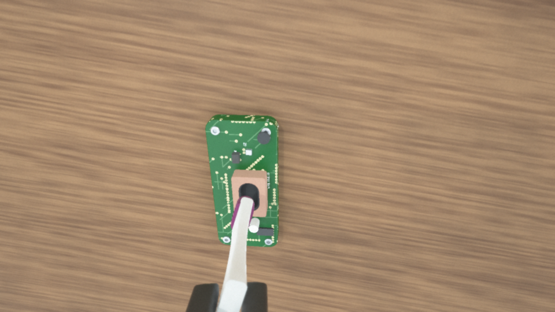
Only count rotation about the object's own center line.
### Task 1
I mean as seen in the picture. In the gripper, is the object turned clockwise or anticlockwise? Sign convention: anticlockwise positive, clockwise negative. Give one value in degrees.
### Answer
-17.8

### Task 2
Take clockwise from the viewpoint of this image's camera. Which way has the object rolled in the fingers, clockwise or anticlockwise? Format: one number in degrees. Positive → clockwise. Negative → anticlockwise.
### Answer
17.8

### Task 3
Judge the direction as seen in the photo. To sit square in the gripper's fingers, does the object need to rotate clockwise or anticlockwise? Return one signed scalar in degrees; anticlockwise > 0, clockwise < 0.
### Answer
17.8

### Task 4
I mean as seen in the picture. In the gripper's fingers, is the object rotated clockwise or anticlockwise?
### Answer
clockwise
